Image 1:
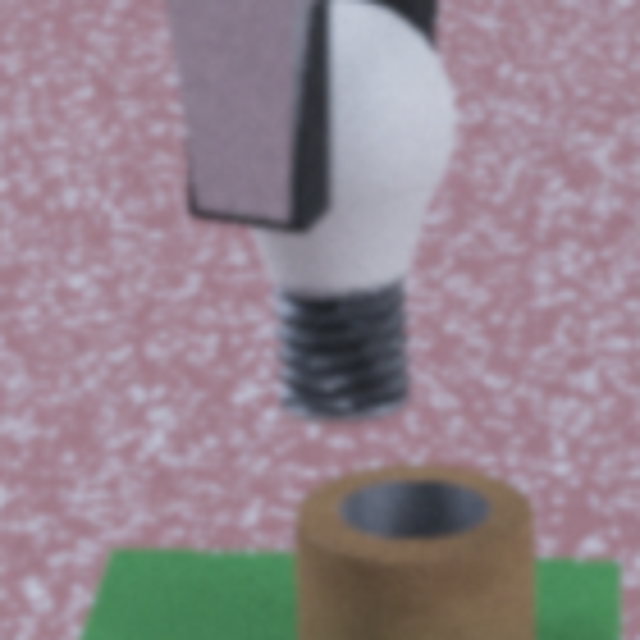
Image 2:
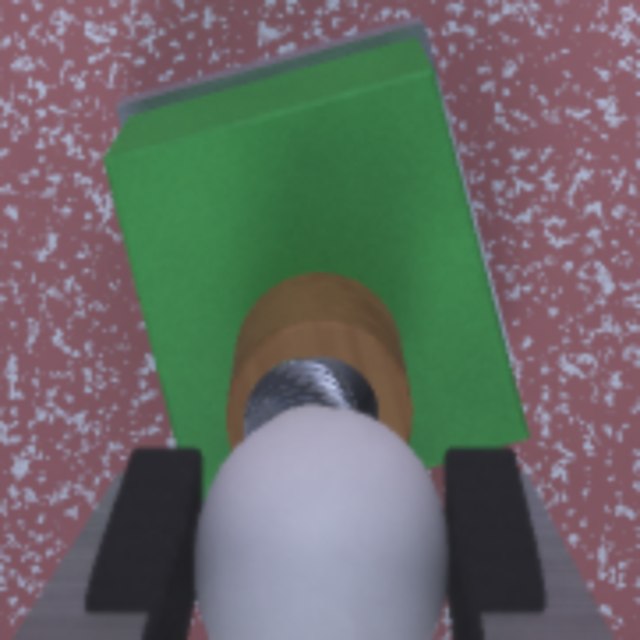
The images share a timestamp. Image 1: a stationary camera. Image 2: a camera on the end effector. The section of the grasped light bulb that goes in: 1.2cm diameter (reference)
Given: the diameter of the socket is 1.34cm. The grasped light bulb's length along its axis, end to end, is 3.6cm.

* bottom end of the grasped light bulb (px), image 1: (345, 405)
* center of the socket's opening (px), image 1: (414, 509)
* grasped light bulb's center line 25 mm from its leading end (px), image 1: (331, 124)
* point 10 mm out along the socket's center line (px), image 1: (413, 404)
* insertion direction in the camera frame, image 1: [0.01, 0.91, 0.41]
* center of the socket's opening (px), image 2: (319, 417)
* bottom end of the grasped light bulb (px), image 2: (299, 415)
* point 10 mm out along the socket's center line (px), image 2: (321, 467)
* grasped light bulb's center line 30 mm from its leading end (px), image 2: (327, 586)
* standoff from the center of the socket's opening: 1.0 cm
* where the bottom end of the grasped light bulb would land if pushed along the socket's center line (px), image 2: (300, 369)
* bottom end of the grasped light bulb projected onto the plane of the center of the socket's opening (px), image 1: (347, 511)
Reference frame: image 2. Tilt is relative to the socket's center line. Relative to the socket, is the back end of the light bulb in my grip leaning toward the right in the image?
Yes
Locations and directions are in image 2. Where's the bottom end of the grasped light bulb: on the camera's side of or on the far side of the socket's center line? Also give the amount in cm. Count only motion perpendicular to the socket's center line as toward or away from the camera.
camera's side, 0.5 cm
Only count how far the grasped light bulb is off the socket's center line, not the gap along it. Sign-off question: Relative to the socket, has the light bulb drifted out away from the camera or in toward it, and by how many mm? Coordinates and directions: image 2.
In toward the camera, 5 mm
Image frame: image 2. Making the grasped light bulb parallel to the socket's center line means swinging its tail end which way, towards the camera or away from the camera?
away
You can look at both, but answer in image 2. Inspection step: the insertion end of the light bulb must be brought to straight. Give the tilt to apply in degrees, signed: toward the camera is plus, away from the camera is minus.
4°
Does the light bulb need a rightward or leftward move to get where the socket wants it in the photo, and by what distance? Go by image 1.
Rightward, 6 mm
